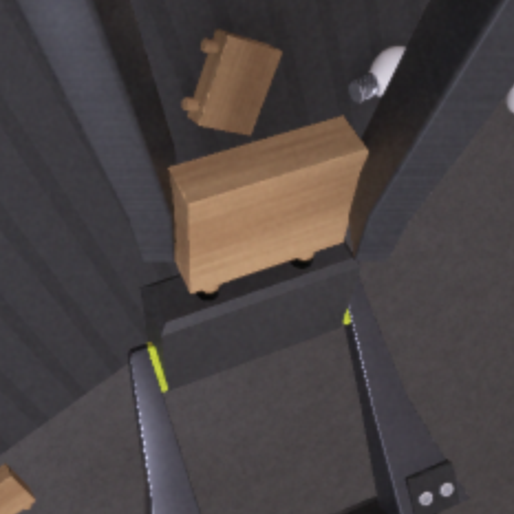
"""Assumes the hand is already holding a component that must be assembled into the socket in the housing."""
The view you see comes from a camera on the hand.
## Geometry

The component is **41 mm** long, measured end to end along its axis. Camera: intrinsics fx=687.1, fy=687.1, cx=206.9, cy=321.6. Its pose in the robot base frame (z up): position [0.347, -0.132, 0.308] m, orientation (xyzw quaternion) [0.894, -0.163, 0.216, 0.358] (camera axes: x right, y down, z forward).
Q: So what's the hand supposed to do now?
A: It's lined up and straight, so guide it straight in.

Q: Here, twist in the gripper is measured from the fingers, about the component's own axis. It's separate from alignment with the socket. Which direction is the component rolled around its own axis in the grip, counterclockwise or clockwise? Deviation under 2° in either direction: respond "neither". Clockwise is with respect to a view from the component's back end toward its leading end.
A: Counterclockwise

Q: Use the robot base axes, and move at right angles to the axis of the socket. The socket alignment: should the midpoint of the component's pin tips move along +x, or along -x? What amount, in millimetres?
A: -x, 0.2 mm

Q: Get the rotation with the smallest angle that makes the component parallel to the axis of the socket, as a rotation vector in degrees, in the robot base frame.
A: [0, 0, 0]

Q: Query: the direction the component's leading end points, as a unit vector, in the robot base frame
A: [0.00, -0.96, -0.27]

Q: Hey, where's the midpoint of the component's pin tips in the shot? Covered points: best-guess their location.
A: [256, 268]

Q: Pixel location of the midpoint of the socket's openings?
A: [255, 275]

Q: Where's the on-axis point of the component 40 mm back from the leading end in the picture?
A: [269, 159]

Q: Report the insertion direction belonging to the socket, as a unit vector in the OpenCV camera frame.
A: [0.00, 0.52, 0.86]

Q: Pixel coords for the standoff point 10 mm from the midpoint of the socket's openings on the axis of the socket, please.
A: [257, 252]

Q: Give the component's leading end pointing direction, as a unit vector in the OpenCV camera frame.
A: [-0.01, 0.52, 0.86]

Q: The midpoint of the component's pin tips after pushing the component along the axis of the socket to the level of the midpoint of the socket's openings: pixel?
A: [256, 275]
